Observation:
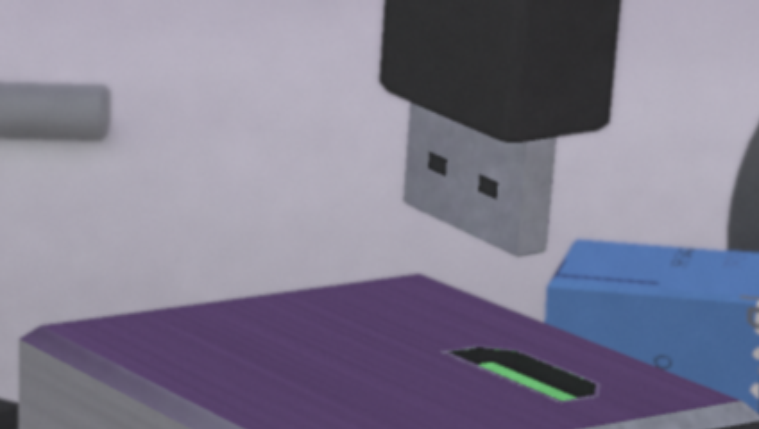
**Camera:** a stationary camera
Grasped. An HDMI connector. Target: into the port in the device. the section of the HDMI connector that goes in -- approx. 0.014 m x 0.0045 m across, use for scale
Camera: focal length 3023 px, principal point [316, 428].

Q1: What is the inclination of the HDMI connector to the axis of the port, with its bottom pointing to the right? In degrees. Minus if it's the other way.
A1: -2

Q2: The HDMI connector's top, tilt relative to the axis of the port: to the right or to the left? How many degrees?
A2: right, 2°

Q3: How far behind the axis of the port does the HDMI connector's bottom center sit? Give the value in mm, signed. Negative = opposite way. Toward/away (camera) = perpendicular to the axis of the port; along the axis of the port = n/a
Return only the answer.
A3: -1

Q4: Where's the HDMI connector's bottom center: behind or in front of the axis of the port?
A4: in front

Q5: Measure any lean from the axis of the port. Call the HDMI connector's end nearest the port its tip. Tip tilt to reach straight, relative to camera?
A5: 4° toward the camera.
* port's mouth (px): [529, 371]
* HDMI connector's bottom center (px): [482, 226]
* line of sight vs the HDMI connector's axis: 72°
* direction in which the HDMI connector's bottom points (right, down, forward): [-0.06, 0.93, 0.37]
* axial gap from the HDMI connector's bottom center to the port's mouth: 11 mm
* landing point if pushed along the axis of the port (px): [476, 372]
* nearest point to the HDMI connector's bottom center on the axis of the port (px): [536, 226]
